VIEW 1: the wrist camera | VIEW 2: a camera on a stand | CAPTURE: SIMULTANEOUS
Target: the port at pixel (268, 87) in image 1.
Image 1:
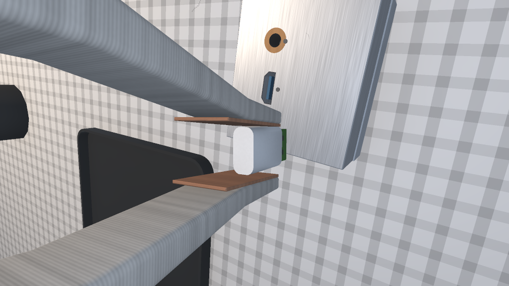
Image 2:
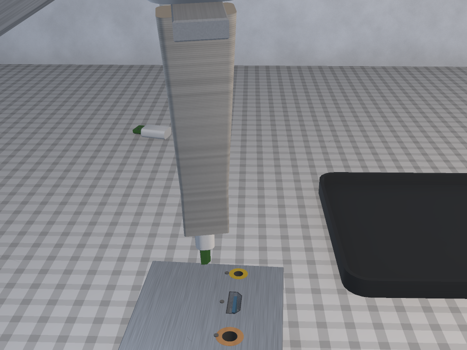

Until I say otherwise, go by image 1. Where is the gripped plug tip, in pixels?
(282, 144)
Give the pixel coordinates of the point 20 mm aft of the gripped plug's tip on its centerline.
(261, 147)
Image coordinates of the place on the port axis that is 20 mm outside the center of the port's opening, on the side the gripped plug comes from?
(246, 87)
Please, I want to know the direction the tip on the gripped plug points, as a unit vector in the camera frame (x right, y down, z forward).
[0.50, -0.08, 0.86]
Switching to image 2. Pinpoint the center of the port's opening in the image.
(234, 302)
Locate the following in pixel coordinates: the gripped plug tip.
(205, 255)
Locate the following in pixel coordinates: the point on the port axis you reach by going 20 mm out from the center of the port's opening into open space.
(234, 264)
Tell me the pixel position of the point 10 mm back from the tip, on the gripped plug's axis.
(204, 238)
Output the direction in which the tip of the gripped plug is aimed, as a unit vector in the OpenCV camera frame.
[0.01, 0.87, 0.50]
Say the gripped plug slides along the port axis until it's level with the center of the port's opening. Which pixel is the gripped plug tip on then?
(205, 270)
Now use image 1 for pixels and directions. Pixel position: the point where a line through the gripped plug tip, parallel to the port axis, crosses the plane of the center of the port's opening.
(289, 141)
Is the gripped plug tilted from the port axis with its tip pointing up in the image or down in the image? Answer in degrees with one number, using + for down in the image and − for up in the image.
4.5
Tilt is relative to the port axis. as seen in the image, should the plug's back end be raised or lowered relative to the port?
it should be lowered.
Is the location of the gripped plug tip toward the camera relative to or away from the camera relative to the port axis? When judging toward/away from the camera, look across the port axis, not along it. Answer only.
toward
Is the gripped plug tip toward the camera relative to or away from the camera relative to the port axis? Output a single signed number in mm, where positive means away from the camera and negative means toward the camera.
-7
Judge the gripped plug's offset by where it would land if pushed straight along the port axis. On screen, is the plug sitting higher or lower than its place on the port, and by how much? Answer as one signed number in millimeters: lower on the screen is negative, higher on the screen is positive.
-27 mm
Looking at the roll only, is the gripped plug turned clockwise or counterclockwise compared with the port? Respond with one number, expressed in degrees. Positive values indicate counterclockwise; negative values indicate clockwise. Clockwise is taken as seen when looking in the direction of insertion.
11.5
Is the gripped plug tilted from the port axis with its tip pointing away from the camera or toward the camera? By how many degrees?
1.4° away
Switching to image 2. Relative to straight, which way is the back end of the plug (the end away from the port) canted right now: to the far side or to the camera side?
Camera side
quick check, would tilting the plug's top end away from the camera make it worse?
no
